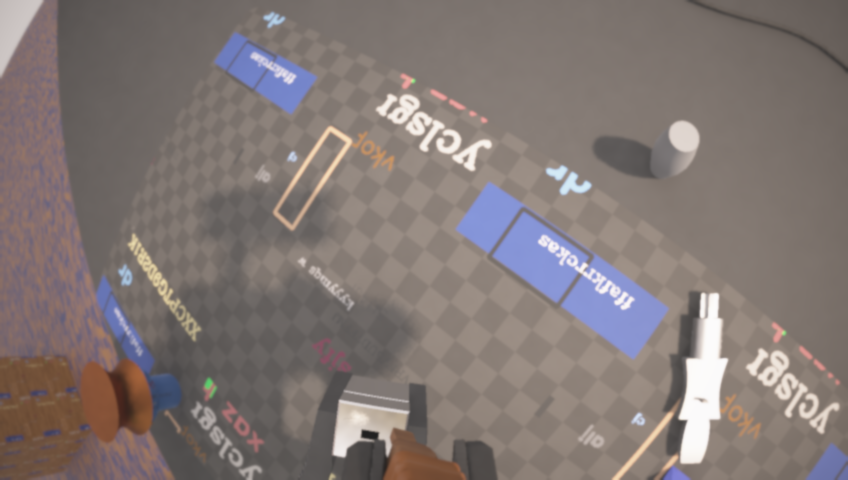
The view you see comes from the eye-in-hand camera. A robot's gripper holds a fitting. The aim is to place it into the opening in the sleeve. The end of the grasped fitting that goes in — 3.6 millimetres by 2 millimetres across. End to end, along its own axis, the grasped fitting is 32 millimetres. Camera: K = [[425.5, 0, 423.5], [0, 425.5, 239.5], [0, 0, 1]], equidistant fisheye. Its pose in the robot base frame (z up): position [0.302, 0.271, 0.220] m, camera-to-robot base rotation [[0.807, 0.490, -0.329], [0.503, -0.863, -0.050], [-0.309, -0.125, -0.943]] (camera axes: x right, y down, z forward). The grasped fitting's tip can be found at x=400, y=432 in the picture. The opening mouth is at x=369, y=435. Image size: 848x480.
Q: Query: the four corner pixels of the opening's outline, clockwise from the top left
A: x=361, y=428, x=379, y=432, x=378, y=441, x=360, y=438
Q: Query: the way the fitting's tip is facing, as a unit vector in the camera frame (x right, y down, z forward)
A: [-0.18, 0.06, 0.98]
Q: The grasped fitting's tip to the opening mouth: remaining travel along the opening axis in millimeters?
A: 14.4 mm
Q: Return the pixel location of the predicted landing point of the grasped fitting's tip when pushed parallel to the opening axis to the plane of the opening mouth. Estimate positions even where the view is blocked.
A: x=401, y=408
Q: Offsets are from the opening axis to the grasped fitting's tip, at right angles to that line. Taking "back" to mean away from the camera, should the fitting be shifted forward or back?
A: back
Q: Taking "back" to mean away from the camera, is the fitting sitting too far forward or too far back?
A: too far forward
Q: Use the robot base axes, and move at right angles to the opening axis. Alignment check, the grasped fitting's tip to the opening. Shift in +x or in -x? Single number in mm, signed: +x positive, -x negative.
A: -2.0
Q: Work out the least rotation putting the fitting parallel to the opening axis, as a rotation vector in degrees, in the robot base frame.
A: [3, -7, 0]
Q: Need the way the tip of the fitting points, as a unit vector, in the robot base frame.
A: [-0.44, -0.19, -0.88]
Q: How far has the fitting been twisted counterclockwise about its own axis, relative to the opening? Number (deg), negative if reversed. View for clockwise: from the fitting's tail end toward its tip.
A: -11
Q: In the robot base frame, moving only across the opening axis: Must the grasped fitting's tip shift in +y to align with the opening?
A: no
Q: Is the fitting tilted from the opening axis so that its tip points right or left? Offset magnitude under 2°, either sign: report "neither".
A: left
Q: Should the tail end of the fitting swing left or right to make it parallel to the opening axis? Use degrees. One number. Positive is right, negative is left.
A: -8
